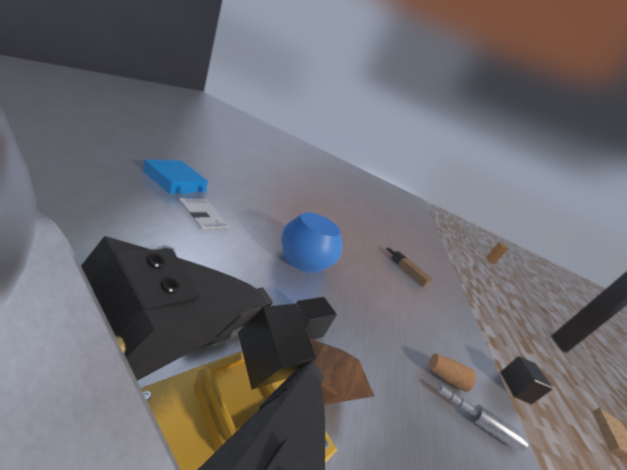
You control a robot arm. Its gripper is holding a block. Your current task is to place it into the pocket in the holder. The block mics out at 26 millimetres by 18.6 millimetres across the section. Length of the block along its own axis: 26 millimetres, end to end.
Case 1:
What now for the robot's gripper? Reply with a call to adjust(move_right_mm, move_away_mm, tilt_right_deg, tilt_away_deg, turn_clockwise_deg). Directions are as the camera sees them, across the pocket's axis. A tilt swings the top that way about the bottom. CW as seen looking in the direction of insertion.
adjust(-1.0, -6.7, -14, 8, -6)
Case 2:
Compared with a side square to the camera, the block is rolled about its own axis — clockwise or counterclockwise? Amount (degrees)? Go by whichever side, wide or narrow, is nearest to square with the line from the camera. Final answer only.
22.9 deg clockwise
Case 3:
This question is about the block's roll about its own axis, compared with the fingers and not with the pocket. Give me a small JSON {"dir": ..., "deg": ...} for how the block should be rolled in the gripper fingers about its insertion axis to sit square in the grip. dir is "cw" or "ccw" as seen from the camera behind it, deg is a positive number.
{"dir": "ccw", "deg": 20.0}
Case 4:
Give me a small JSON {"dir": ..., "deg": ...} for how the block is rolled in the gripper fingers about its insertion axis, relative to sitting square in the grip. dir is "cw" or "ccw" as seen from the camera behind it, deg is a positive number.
{"dir": "cw", "deg": 20.0}
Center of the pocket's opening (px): [244, 385]
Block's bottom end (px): [261, 355]
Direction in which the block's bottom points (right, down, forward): [-0.56, 0.63, 0.54]
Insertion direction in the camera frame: [-0.38, 0.81, 0.44]
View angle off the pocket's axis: 32.9 deg
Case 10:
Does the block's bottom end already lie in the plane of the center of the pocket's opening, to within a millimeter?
No
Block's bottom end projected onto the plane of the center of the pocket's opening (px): [252, 374]
